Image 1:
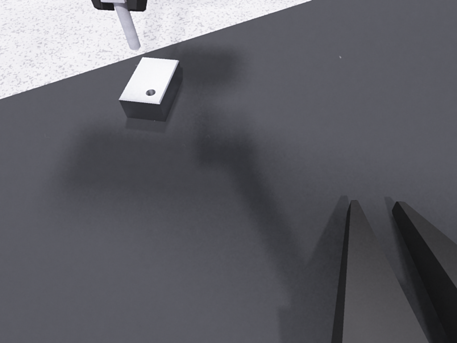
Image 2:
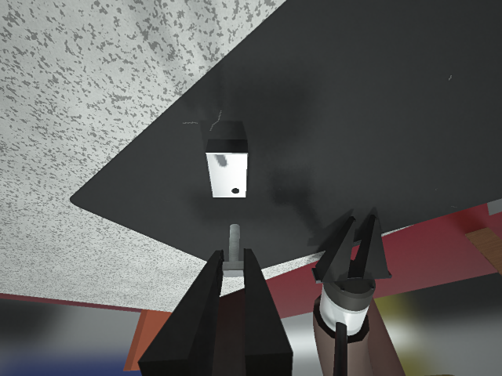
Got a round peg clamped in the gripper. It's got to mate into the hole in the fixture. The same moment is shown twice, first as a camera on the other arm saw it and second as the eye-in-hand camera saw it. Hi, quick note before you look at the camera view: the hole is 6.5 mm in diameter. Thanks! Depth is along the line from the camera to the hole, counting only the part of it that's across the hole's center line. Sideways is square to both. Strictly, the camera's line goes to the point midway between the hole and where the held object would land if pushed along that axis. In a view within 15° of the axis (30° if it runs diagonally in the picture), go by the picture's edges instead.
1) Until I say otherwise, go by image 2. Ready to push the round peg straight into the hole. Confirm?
Yes. It's lined up and straight, so slide it straight in.
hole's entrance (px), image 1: (150, 92)
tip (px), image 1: (135, 47)
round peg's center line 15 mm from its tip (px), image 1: (125, 19)
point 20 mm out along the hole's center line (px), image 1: (141, 64)
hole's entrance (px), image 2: (235, 190)
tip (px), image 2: (234, 226)
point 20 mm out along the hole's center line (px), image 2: (235, 212)
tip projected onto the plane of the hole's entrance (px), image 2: (235, 191)
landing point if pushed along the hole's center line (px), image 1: (150, 92)
